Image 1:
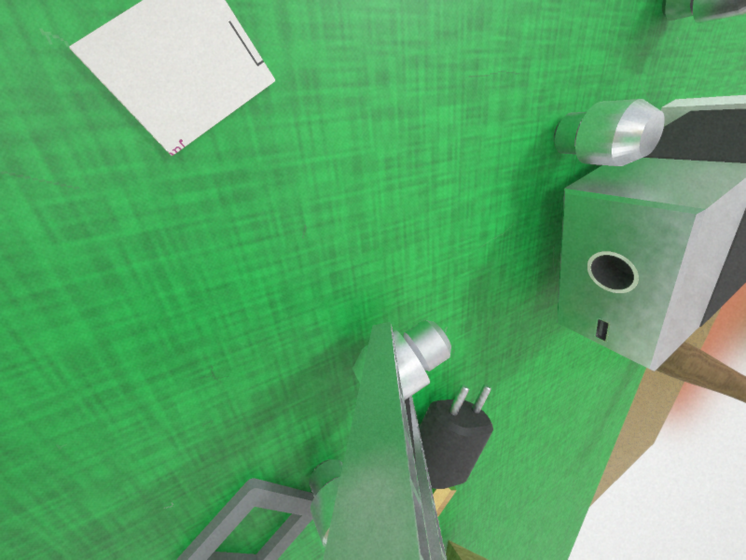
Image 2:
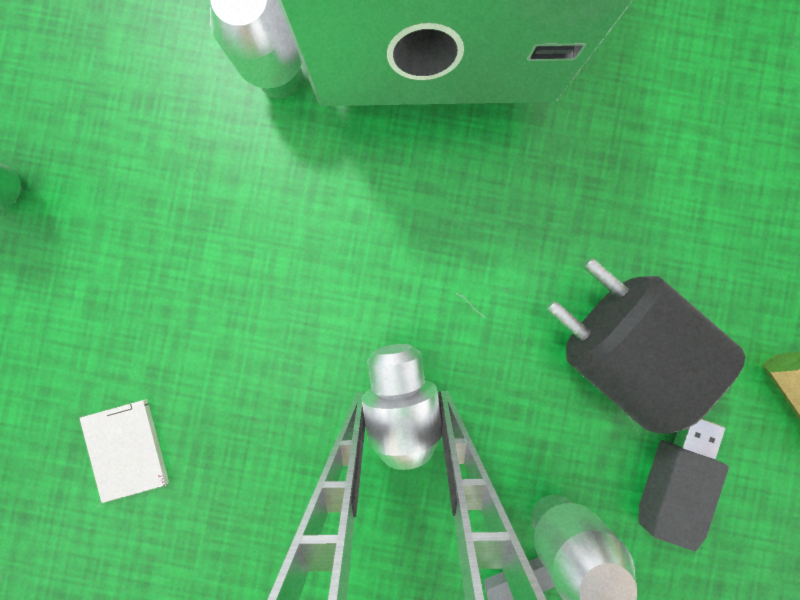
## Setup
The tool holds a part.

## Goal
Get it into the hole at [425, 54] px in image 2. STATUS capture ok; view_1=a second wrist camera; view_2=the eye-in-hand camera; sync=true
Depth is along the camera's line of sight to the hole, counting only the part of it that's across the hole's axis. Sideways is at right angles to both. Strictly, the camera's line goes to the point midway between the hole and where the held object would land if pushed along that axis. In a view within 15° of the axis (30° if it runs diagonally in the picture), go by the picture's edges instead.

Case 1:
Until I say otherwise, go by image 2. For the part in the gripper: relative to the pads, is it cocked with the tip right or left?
Left
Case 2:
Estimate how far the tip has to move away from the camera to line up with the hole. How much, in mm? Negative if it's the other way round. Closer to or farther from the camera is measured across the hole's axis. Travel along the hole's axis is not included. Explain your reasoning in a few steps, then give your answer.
Image 2: tip at [393, 349], hole at [425, 54]
Image 1: tip at [441, 334], hole at [611, 272]
Let g be the gap along the axis, d the offset away from image 2's camera, and s the offset to the right in image 2
s ≈ -10.6 mm
In image 2 it looks 73.4 mm out along the axis: 0.81 g + 0.59 d + 0.03 s = 73.4
In image 1 it looks -19.1 mm across the axis (down is positive): -0.84 d + 0.54 s = -19.1
Solving: g = 79.4 mm, d = 15.9 mm
=> -15.9
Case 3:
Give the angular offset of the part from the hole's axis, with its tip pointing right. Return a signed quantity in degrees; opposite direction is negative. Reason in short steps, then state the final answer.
Tip at [393, 349]
30 mm back along its center line: [406, 440]
If it were straight, that would be at [394, 446]
The difference has a component of 10.9 px right
At about 3.19 px/mm, that's 10.9 / 3.19 = 3.4 mm
Its rear end leans asin(3.4 / 30) = 7° that way, so its tip points left
=> -7
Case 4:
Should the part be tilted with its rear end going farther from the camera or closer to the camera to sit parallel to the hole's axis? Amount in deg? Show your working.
Tip at [393, 349]
30 mm back along its center line: [406, 440]
If it were straight, that would be at [394, 446]
The difference has a component of 4.8 px farther from the camera
At about 1.28 px/mm, that's 4.8 / 1.28 = 3.8 mm
Its rear end leans asin(3.8 / 30) = 7° that way, so its tip points closer to the camera
=> 7° closer
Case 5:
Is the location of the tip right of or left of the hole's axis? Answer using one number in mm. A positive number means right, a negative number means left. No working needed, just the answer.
-10.6
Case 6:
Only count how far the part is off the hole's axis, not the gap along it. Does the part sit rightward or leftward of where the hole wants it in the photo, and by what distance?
Leftward, 10.6 mm
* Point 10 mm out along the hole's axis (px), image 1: [597, 283]
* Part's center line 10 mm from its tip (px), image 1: [419, 349]
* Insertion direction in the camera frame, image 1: [0.83, -0.48, 0.30]
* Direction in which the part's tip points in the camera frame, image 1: [0.84, -0.52, 0.13]
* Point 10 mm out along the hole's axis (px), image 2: [425, 91]
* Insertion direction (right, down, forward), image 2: [-0.02, -1.00, 0.02]
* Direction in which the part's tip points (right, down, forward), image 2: [-0.13, -0.99, -0.11]
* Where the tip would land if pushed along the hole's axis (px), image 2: [388, 93]
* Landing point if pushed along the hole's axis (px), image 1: [576, 241]
